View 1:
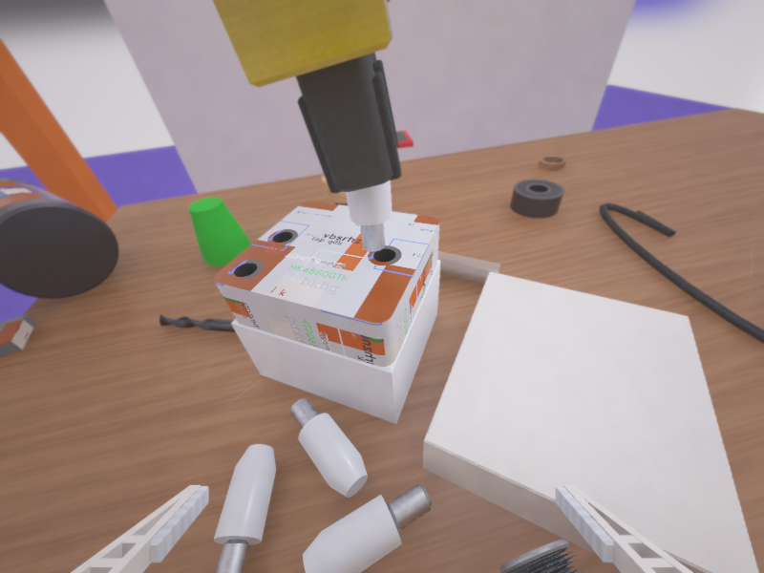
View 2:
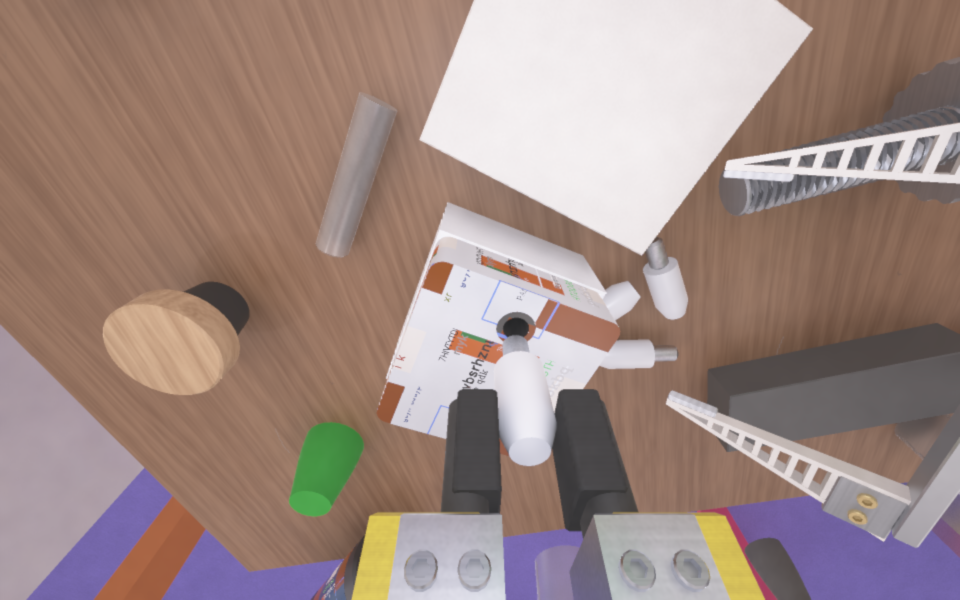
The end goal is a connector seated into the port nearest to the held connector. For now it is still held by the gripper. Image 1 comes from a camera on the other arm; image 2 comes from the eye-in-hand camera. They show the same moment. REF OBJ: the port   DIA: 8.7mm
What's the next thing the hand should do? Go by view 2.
Shift the connector 1 mm right and 4 mm closer to the camera. Then guide it straight in.
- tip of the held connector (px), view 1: [374, 248]
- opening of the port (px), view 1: [384, 255]
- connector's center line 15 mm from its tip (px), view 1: [370, 212]
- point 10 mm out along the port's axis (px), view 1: [382, 232]
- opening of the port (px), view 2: [515, 328]
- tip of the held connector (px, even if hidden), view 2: [514, 343]
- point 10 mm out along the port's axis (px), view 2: [518, 346]
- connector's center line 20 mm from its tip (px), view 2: [520, 385]
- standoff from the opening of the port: 3 mm
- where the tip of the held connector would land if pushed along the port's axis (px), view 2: [514, 337]
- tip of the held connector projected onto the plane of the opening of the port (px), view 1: [375, 255]
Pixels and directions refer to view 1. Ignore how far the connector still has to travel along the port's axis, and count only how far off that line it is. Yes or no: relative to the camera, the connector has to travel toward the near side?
Yes
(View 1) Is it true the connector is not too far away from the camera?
No
